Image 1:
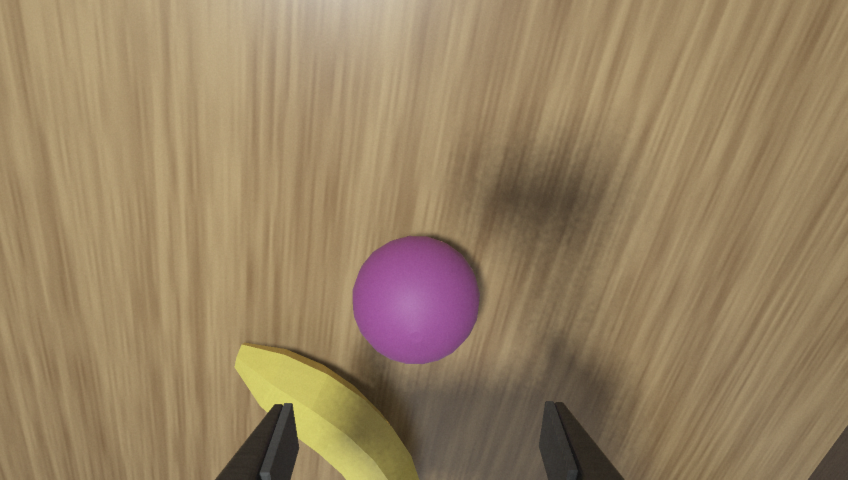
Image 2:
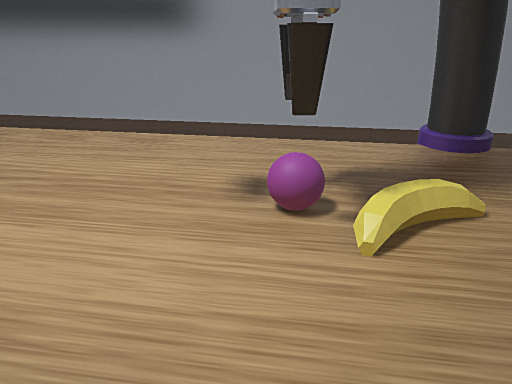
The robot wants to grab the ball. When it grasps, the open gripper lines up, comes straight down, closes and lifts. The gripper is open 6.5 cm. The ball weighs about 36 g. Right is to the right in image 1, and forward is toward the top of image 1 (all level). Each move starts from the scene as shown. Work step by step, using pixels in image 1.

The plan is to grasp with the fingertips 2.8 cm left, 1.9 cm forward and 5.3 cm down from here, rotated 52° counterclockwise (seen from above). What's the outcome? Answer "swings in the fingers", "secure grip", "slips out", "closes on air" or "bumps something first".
Open fingertips: (290, 327) and (394, 197)
Their height above the table: 3.3 cm
Way in: clear.
Between the pads: nothing. They close 0.2 cm to the side of it.
Answer: closes on air

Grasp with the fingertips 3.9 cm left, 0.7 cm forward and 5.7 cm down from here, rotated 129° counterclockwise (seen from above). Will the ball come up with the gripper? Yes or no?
Open fingertips: (247, 228) and (372, 346)
Their height above the table: 2.9 cm
Way in: a finger hits the ball at (386, 354).
Answer: No

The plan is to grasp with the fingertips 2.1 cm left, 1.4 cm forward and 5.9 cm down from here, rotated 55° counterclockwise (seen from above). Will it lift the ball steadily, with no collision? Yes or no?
Open fingertips: (316, 332) and (411, 203)
Their height above the table: 2.8 cm
Way in: clear.
The fingers overlap it by 1.4 cm from their tips.
They meet a corner or a slope.
That's too steep for friction to hold.
Answer: No
